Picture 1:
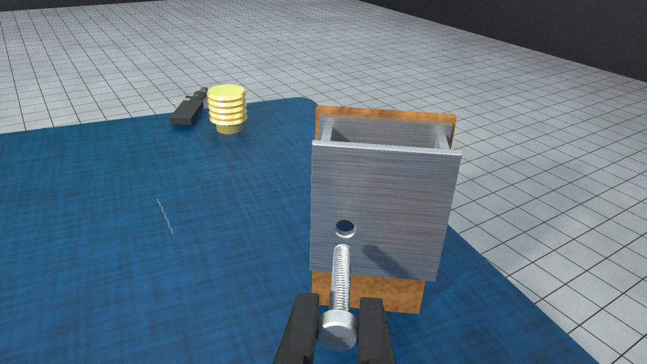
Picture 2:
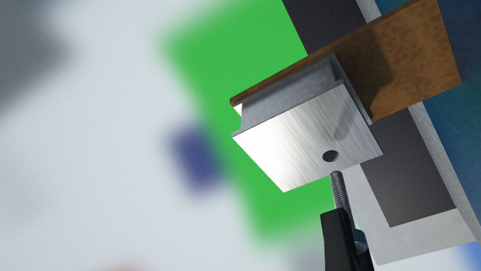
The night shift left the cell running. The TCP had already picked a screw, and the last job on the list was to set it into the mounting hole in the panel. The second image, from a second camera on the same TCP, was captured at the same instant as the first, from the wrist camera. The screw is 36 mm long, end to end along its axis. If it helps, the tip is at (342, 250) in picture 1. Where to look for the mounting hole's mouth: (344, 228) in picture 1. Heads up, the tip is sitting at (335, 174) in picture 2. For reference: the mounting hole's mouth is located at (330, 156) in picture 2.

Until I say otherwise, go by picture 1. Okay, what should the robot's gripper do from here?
It's lined up and straight, so push it straight in.
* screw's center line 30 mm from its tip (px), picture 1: (338, 320)
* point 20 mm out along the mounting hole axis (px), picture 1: (341, 267)
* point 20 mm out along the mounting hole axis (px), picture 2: (338, 189)
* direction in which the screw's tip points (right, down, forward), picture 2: [0.04, -0.66, 0.75]
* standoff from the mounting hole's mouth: 11.6 mm
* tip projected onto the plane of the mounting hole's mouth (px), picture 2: (331, 156)
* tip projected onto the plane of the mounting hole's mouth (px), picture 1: (344, 229)
